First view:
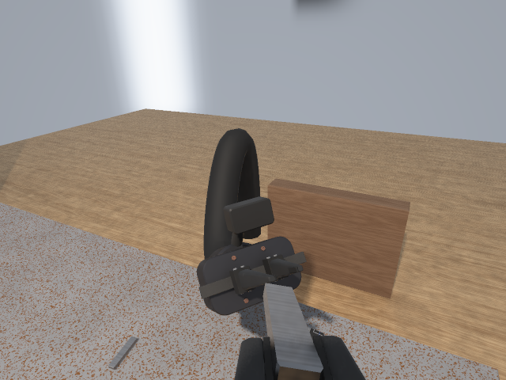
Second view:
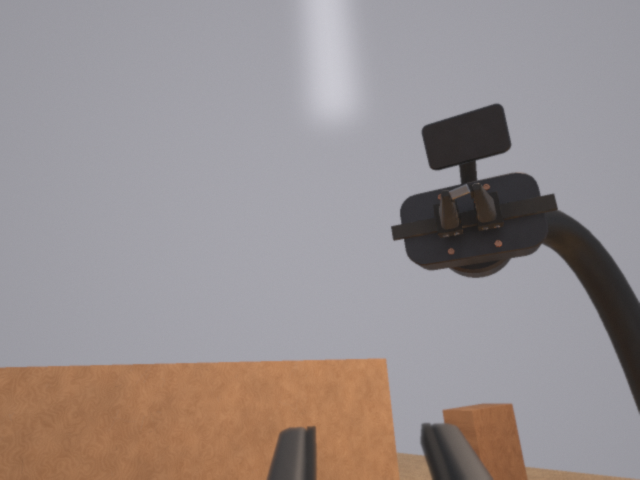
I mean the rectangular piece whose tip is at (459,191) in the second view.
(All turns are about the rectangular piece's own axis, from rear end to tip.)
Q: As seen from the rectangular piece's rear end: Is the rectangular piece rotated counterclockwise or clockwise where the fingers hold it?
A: clockwise
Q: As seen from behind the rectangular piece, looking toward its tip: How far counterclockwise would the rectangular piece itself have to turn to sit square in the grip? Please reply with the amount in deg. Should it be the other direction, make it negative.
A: +11
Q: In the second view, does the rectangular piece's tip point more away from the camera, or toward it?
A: toward
